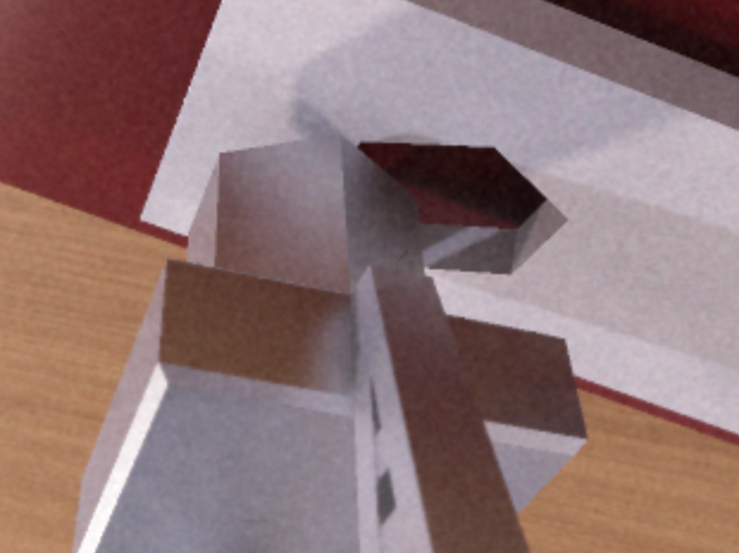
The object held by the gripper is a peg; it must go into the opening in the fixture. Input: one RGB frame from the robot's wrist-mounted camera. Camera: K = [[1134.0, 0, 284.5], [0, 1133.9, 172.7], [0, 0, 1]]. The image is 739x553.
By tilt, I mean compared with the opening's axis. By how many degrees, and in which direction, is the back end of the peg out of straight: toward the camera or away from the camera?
11°, toward the camera
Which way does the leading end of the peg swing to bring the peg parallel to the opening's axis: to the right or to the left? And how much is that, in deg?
Right, 13 degrees
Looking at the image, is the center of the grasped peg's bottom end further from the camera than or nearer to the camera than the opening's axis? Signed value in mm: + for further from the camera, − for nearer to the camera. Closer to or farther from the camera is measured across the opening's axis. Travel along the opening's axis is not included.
-2.6
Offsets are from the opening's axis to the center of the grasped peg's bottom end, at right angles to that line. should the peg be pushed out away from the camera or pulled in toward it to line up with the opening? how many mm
pushed out away from the camera, 2.6 mm
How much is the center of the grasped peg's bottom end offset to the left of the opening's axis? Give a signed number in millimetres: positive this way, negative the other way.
15.0
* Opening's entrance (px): x=440, y=212
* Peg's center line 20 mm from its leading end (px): x=304, y=358
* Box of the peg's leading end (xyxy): [204, 137, 396, 267]
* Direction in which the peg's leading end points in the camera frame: [-0.01, -0.71, 0.71]
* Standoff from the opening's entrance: 5.1 mm
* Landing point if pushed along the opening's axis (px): x=310, y=168
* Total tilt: 17 degrees
